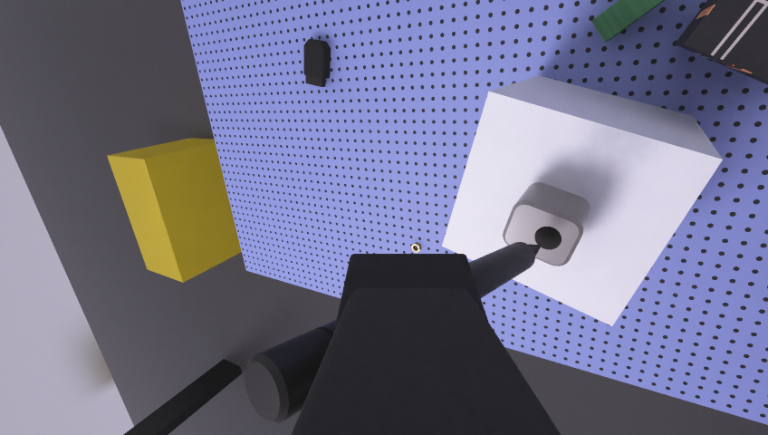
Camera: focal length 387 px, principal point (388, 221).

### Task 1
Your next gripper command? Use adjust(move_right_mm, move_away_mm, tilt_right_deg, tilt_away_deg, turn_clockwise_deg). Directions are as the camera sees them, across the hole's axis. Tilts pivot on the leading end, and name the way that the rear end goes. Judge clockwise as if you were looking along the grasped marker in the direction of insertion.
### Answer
adjust(1.8, -0.4, 11, 11, 0)
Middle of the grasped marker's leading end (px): (539, 246)
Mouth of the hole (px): (547, 238)
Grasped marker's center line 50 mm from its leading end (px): (496, 268)
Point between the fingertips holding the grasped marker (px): (407, 308)
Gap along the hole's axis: 10.5 mm
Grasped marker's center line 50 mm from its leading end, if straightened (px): (511, 302)
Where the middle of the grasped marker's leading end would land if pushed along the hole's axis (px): (543, 237)
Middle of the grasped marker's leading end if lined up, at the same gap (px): (543, 247)
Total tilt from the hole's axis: 15°
